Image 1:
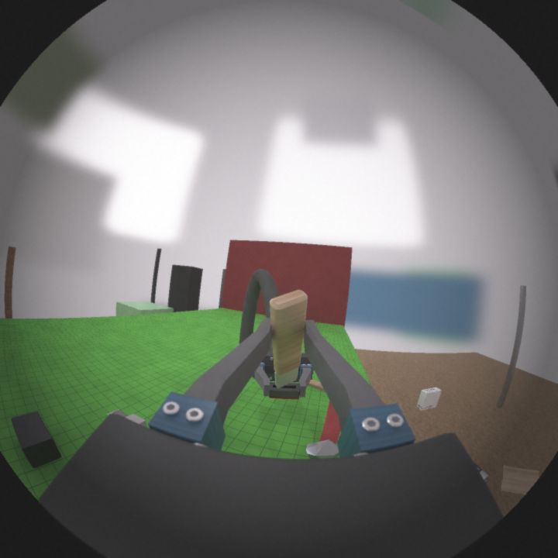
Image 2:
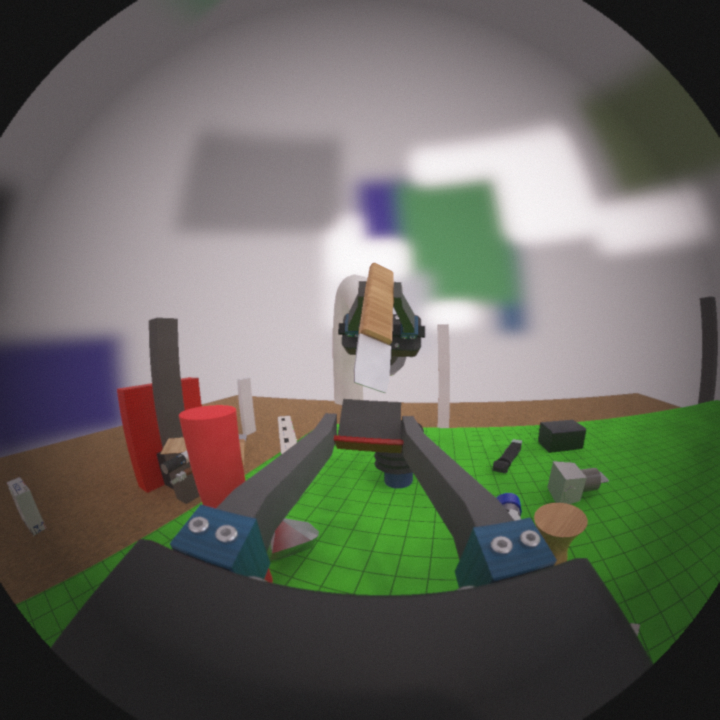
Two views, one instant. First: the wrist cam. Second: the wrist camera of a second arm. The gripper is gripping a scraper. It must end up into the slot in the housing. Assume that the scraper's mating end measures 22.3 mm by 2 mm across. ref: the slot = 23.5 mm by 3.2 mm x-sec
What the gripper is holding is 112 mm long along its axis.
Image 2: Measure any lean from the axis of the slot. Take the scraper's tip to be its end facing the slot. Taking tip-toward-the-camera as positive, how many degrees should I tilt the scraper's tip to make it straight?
3 degrees

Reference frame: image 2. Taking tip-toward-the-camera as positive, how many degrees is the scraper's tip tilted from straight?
-3 degrees
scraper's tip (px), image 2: (370, 387)
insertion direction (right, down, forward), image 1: [0.01, 0.77, 0.63]
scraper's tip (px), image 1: (286, 384)

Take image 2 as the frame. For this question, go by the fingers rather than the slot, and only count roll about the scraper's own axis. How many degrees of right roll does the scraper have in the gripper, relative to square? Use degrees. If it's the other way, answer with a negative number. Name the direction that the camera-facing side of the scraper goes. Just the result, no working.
+31
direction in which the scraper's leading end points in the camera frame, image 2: [-0.11, 0.81, -0.57]

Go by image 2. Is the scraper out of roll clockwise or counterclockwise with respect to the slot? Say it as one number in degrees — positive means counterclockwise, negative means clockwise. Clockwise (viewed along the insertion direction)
+31
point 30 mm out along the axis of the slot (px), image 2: (376, 360)
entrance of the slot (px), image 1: (284, 386)

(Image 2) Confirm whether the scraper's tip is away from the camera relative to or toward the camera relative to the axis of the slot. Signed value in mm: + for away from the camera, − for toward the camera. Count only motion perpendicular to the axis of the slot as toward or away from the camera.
+1.5
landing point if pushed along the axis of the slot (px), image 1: (286, 388)

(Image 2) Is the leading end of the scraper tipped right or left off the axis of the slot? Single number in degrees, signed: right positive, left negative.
0

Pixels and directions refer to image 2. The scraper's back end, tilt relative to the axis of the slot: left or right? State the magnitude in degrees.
0 degrees
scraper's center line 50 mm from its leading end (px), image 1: (287, 357)
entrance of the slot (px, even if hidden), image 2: (372, 404)
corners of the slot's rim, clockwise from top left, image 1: (273, 384), (296, 385), (296, 388), (272, 387)
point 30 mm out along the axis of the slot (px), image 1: (284, 375)

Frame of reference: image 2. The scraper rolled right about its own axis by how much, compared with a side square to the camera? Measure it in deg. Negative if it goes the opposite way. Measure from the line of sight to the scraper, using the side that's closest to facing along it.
+26
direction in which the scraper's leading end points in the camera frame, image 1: [0.02, 0.81, 0.59]
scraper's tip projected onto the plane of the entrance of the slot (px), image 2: (368, 405)
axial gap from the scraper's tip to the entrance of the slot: 11.3 mm
